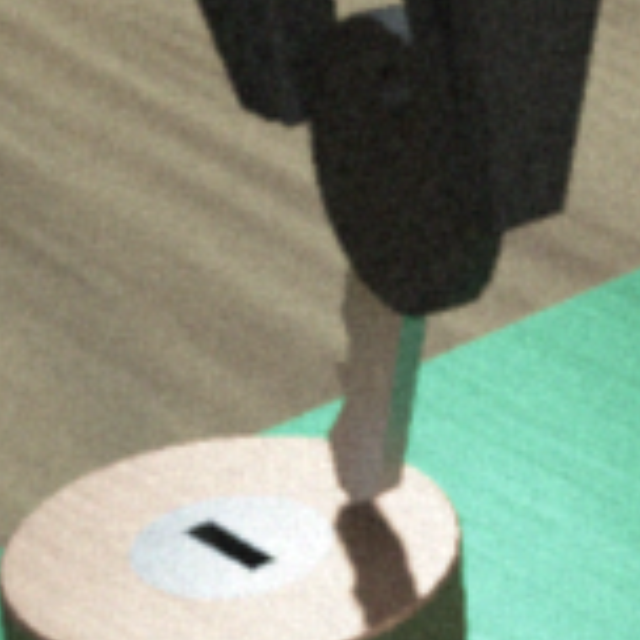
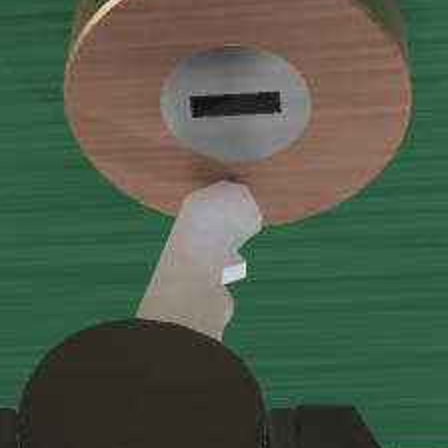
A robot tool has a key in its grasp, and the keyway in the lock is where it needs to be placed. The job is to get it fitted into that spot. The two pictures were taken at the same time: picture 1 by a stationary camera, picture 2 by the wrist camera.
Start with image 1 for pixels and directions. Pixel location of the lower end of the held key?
(357, 491)
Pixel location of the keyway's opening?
(230, 546)
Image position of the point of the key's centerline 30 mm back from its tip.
(408, 137)
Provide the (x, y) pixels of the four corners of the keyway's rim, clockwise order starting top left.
(179, 532), (210, 518), (282, 560), (251, 574)
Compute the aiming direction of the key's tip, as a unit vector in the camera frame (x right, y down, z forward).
[-0.18, 0.83, 0.53]
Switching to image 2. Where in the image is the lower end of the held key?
(234, 190)
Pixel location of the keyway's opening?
(235, 104)
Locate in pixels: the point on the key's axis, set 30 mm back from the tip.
(134, 445)
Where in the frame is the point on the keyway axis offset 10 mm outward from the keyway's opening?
(232, 179)
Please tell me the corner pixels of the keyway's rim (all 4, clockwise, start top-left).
(188, 96), (279, 90), (281, 112), (192, 117)
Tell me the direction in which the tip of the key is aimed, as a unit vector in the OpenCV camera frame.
[0.33, -0.61, 0.72]
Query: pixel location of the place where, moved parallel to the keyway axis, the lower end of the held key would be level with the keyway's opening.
(234, 186)
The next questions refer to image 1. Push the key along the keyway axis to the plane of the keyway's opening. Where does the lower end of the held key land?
(357, 498)
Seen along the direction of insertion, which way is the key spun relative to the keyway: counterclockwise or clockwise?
It's spun clockwise.
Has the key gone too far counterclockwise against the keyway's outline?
No
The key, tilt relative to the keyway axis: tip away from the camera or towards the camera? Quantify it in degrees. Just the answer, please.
Away, 11°
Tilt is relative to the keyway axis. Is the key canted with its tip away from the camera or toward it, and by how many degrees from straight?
Tip away from the camera, 11°
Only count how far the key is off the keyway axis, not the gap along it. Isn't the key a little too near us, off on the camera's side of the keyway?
No
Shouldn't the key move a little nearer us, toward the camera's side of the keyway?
Yes
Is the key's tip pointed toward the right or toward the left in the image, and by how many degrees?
Toward the left, 9°
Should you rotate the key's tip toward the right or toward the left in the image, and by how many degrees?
Toward the right, 9°
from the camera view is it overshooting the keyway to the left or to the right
to the right
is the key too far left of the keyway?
no
